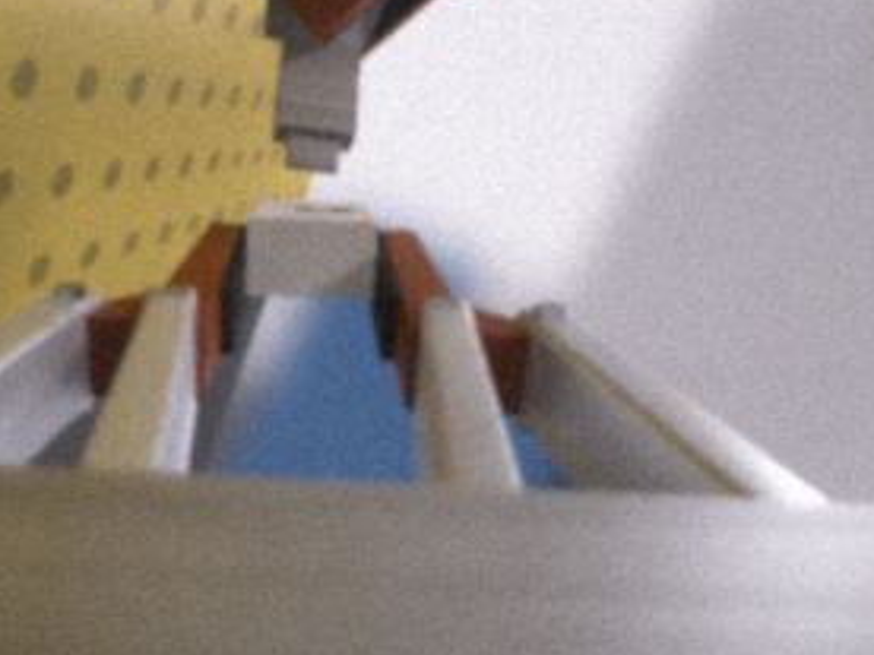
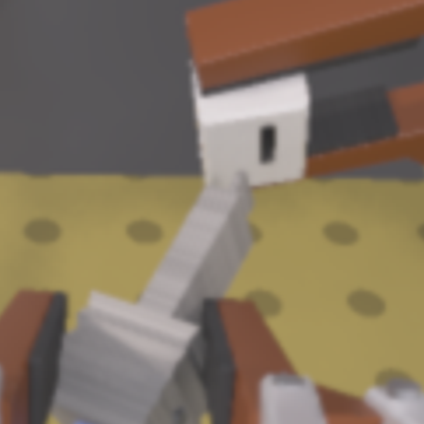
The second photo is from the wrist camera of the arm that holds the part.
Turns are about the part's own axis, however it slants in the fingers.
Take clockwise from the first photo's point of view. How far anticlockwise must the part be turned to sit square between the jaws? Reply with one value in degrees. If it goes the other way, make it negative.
19

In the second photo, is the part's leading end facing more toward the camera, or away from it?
away
